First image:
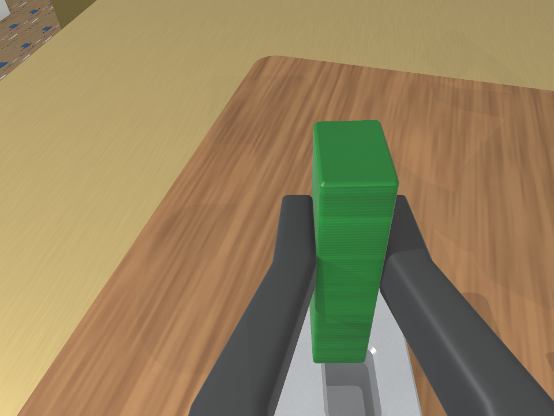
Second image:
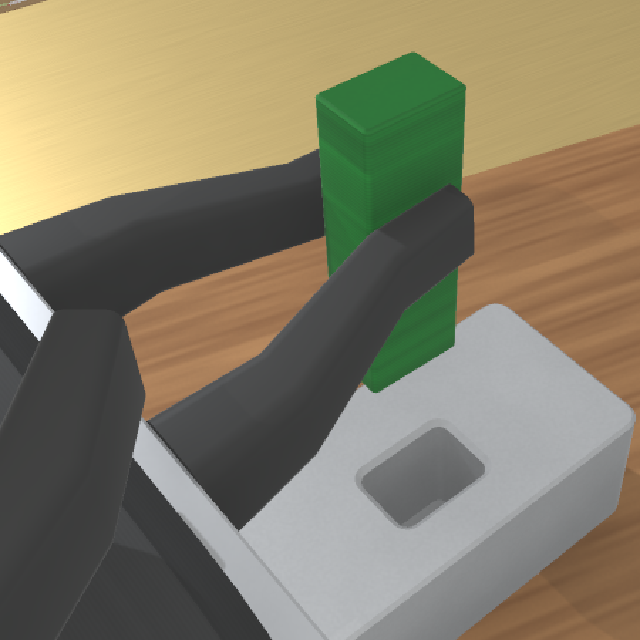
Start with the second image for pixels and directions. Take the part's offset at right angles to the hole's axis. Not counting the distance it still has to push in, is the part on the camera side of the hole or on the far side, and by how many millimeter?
On the far side, 6.0 mm.

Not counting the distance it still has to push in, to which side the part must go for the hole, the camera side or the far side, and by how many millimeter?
To the camera side, 6.0 mm.

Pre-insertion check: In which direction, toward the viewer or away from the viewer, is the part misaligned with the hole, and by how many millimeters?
Away from the viewer, 6.0 mm

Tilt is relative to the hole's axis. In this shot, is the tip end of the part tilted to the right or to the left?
It's tilted to the left.

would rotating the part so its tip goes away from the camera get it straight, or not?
yes

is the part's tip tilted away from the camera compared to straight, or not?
no

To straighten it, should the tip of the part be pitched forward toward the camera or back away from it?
The tip should be pitched back away from the camera.

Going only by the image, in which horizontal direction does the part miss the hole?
Leftward

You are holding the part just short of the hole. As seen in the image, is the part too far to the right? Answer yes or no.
No

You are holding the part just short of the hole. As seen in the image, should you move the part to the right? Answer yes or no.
Yes
